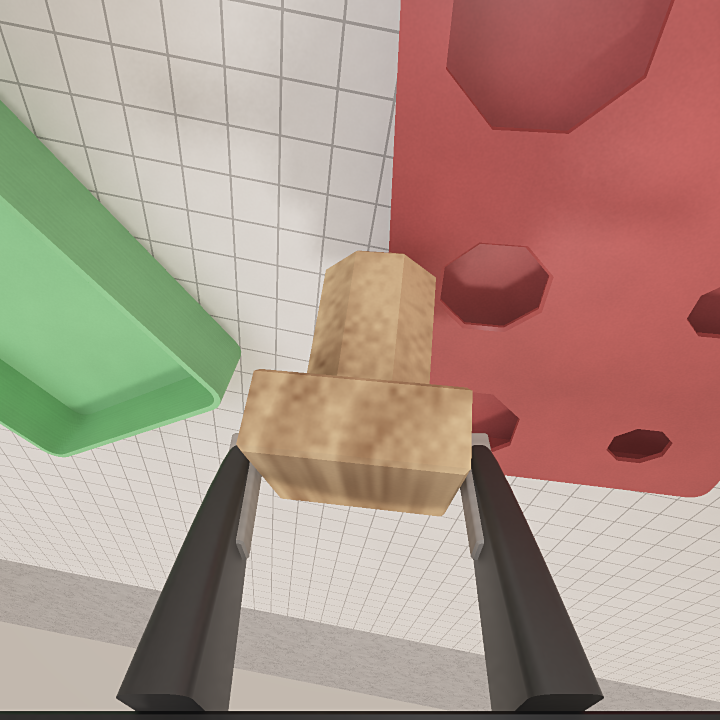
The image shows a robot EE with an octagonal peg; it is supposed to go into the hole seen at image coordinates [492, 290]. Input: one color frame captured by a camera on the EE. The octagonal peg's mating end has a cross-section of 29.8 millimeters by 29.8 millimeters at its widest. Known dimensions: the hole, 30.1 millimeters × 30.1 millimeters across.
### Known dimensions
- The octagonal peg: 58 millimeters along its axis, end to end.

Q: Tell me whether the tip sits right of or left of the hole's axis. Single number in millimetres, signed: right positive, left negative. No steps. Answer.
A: -32.2
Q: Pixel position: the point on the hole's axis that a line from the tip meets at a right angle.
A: (494, 313)
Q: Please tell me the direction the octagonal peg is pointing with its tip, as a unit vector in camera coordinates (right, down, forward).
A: [0.12, -0.88, 0.45]
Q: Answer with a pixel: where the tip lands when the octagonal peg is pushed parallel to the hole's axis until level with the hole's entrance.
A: (384, 261)
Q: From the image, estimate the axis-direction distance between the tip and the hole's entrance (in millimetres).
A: 10.8
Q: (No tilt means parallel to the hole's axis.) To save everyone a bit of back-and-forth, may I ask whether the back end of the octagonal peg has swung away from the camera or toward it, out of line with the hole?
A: Away
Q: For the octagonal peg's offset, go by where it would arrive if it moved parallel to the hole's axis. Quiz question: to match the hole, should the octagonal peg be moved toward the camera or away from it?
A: Away from it
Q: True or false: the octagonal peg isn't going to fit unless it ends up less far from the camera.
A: False
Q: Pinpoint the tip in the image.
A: (380, 283)
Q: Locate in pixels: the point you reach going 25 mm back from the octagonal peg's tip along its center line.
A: (371, 362)
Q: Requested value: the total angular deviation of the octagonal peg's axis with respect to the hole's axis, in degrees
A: 17
